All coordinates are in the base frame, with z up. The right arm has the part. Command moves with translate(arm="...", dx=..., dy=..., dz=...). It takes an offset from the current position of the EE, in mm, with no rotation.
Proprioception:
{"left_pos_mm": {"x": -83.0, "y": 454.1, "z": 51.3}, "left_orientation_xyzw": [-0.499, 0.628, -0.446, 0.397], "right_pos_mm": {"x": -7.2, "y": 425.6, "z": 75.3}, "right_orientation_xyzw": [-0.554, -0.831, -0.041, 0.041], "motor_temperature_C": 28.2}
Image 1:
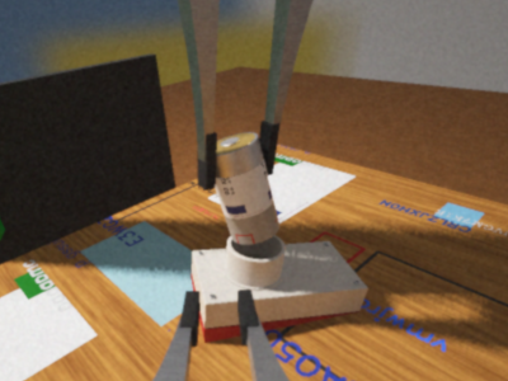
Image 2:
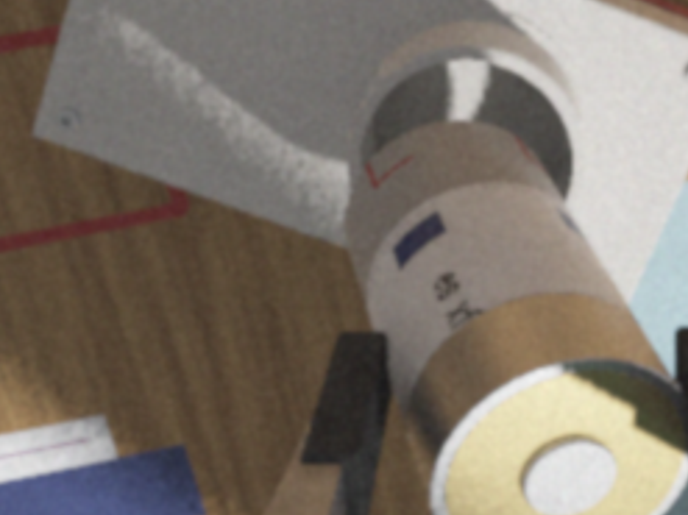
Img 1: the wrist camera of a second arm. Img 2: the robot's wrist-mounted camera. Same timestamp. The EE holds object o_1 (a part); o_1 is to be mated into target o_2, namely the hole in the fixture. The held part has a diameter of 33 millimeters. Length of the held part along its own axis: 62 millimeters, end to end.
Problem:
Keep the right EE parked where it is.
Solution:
translate(arm="right", dx=0.0, dy=0.0, dz=0.0)
